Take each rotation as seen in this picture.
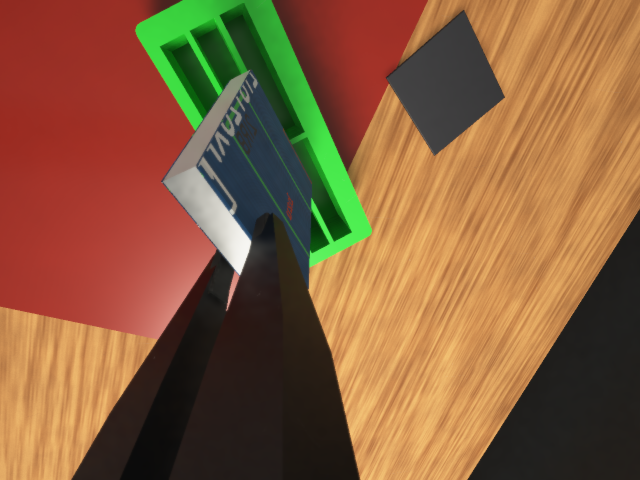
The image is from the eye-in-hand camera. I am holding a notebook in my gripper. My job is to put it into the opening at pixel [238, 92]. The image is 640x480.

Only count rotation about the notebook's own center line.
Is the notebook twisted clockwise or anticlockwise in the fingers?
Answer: Clockwise
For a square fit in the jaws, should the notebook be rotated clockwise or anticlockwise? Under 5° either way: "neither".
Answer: Anticlockwise
